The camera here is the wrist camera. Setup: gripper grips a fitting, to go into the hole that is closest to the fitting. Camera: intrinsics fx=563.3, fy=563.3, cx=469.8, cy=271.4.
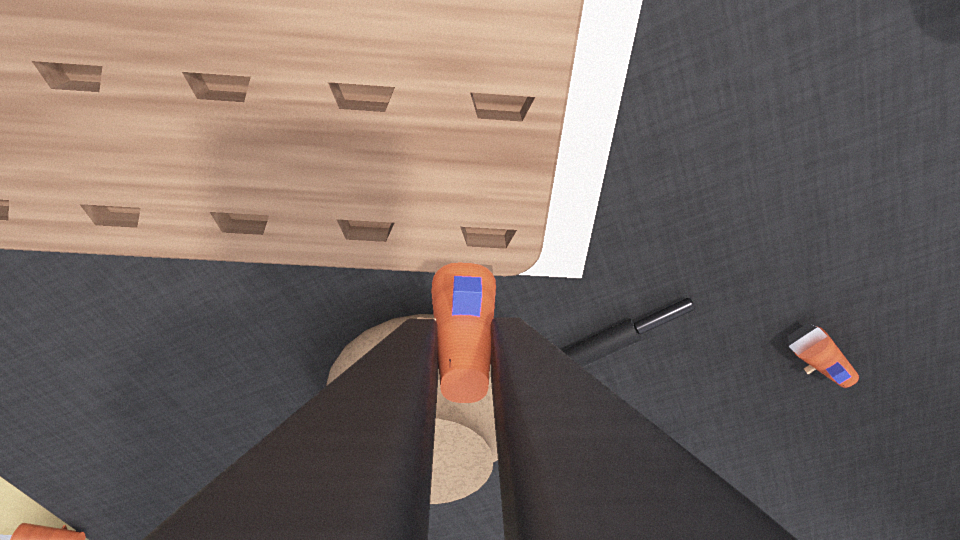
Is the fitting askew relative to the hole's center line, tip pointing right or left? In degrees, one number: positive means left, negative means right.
0
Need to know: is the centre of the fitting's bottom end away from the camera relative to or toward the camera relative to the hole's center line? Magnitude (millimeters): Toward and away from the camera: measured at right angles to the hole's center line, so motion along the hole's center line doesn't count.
0 mm
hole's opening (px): [487, 238]
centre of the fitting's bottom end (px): [463, 271]
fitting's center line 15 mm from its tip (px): [464, 325]
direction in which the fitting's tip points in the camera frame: [-0.02, -0.55, 0.84]
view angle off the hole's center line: 30°
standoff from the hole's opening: 11 mm
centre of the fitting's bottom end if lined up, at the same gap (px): [490, 269]
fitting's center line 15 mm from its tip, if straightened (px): [464, 325]
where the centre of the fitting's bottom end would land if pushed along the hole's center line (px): [463, 240]
